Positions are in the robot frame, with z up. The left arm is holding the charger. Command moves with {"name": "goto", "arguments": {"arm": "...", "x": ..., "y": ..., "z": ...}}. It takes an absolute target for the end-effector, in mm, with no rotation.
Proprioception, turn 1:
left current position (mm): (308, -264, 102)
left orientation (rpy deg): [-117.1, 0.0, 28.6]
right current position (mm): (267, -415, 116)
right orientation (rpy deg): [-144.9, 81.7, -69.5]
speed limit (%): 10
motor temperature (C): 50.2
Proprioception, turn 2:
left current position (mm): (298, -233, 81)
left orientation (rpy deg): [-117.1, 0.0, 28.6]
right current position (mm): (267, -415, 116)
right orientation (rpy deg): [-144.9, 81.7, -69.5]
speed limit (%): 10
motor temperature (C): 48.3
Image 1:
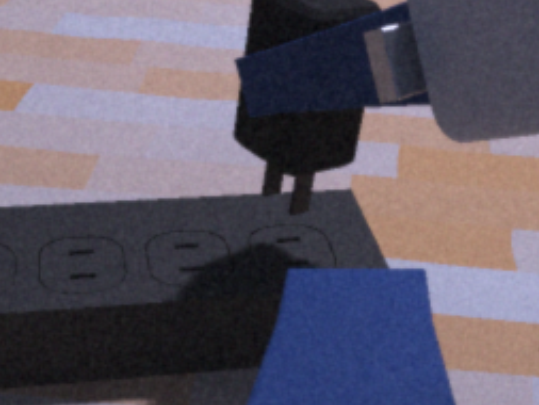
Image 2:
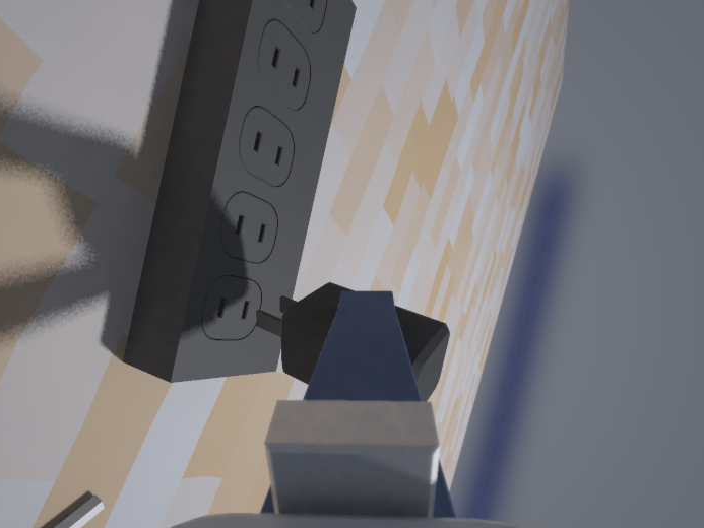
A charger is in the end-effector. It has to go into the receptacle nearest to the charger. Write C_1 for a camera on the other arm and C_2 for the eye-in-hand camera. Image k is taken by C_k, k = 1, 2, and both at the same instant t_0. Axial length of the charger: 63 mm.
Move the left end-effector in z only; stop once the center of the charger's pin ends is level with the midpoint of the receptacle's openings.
{"name": "goto", "arguments": {"arm": "left", "x": 298, "y": -233, "z": 65}}

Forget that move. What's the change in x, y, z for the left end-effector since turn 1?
(-10, 31, -21)

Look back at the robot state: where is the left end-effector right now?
(298, -233, 81)
